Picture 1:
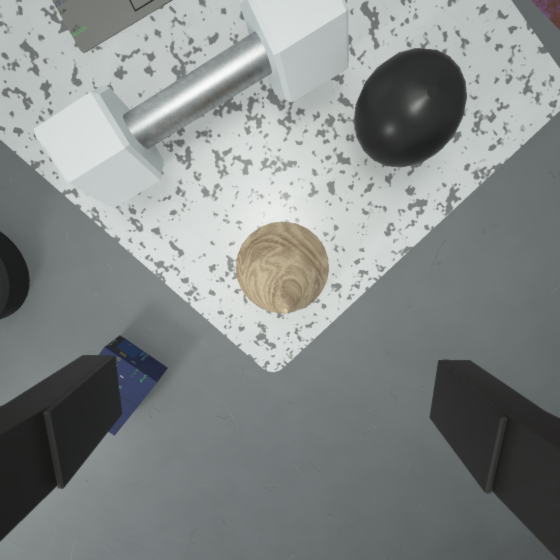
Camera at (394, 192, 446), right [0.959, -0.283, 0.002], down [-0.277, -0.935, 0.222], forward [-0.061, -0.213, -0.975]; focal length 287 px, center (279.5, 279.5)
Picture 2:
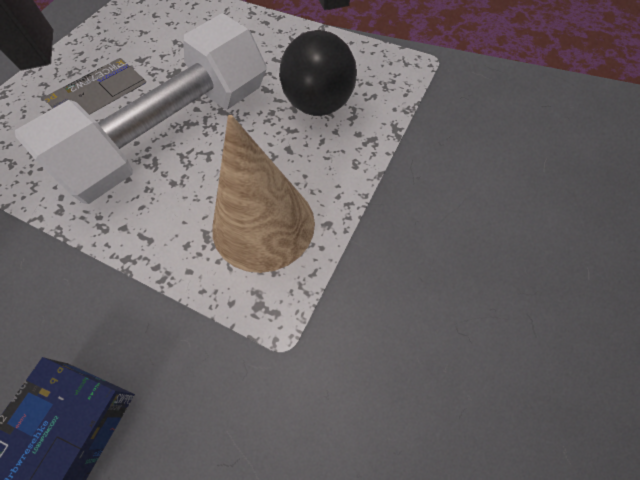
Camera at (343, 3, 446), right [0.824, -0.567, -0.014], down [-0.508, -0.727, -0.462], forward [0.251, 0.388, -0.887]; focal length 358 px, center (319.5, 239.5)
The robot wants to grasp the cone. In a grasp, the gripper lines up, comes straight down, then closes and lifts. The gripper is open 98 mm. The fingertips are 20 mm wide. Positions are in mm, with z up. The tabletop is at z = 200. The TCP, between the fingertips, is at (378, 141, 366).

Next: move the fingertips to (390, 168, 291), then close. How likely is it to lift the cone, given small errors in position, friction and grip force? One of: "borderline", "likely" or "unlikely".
unlikely

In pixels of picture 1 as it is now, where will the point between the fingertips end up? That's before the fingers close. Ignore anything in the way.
(284, 259)
